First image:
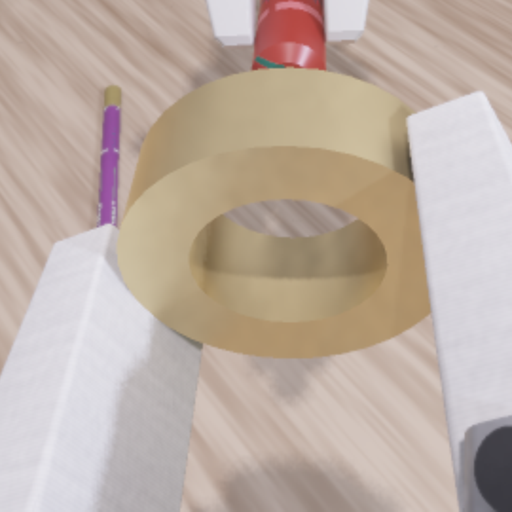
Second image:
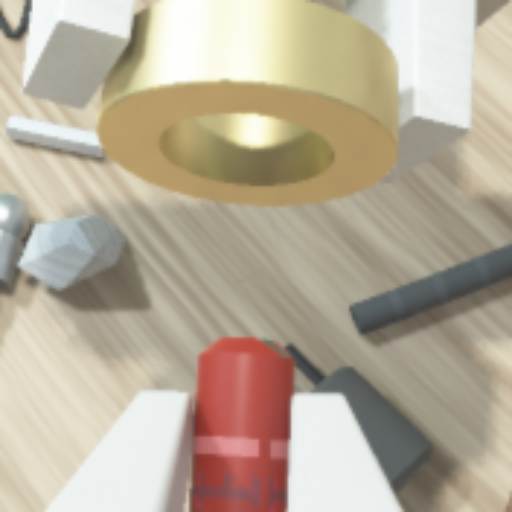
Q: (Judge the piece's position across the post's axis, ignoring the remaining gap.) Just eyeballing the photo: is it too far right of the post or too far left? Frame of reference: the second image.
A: It's too far left.
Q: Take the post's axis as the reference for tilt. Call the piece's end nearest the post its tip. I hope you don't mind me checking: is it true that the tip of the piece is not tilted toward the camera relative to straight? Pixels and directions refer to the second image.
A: No
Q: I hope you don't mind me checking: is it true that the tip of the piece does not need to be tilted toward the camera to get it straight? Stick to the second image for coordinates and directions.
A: Yes
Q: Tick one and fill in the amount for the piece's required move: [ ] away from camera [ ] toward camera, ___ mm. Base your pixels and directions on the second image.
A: Away from camera, 2.3 mm
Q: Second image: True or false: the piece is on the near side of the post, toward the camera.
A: True
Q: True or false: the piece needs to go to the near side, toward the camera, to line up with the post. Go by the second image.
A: False
